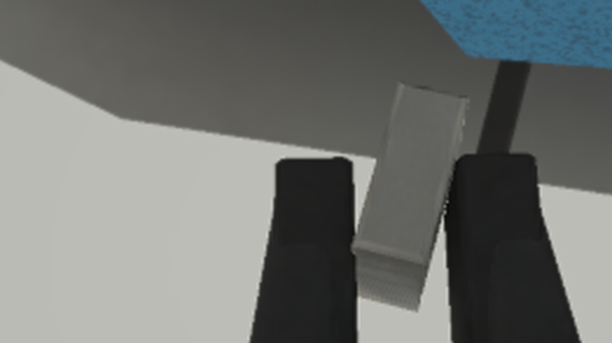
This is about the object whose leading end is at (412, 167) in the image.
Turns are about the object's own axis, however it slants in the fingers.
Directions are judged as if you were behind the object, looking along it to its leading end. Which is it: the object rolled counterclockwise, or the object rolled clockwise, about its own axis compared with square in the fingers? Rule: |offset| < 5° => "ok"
Counterclockwise
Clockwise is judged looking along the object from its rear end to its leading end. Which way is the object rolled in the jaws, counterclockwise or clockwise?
Counterclockwise
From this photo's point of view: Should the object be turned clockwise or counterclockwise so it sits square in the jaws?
Counterclockwise
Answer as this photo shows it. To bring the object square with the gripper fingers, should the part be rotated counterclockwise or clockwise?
Counterclockwise
